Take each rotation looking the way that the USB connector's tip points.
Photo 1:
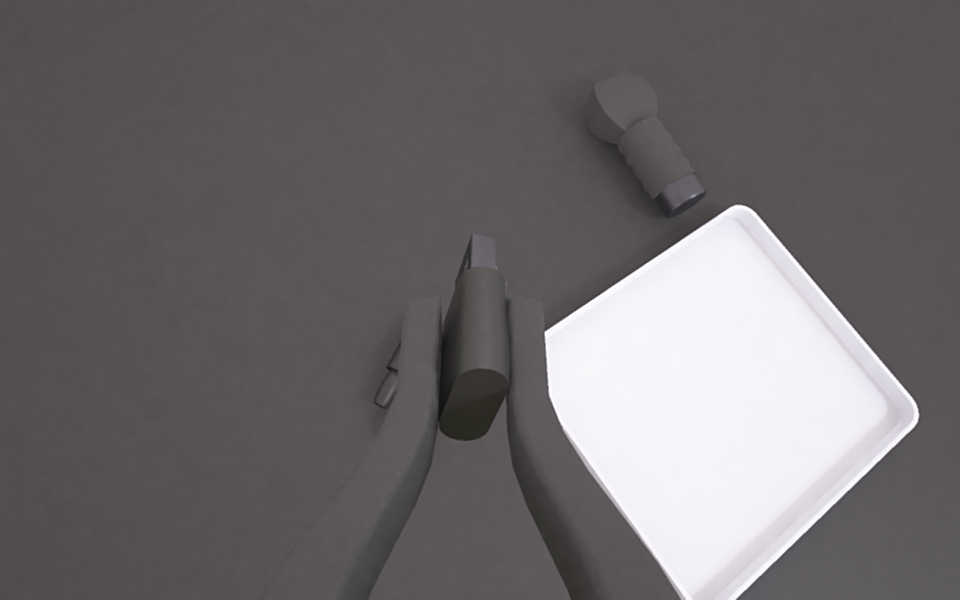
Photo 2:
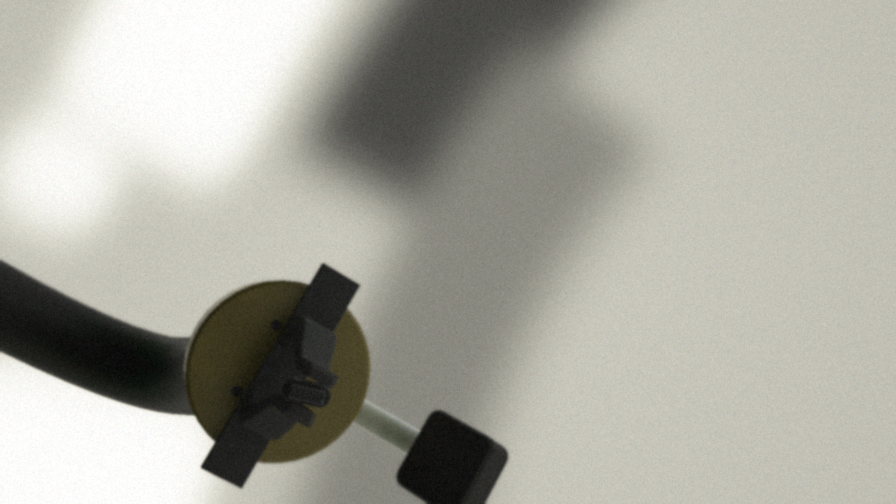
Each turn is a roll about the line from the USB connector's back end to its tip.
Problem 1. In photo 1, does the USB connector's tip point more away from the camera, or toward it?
away
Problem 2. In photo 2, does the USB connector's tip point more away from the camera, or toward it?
toward
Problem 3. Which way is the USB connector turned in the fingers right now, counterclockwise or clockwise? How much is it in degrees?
clockwise, 15 degrees
